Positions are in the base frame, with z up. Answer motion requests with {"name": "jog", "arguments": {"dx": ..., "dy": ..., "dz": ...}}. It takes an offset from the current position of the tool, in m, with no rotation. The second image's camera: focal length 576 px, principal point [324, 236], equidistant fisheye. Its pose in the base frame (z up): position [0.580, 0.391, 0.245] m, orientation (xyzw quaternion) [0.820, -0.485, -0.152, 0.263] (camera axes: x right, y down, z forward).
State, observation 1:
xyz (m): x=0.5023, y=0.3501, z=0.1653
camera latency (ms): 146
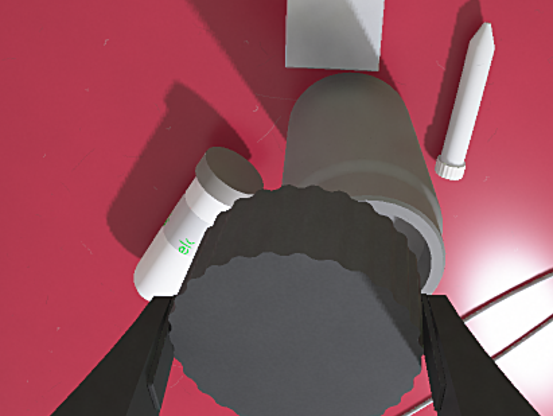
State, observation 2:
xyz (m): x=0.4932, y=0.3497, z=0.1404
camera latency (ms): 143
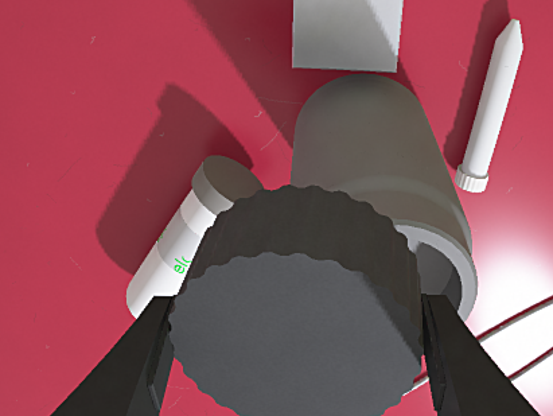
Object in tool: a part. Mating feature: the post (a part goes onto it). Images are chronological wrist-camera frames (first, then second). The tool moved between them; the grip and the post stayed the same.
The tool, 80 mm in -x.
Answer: {"name": "jog", "arguments": {"dx": -0.0800, "dy": 0.0000, "dz": 0.0000}}

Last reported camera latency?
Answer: 143 ms

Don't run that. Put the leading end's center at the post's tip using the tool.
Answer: {"name": "jog", "arguments": {"dx": 0.0004, "dy": -0.0245, "dz": -0.0055}}

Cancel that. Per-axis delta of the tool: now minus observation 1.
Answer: x=-0.0091, y=-0.0004, z=-0.0249
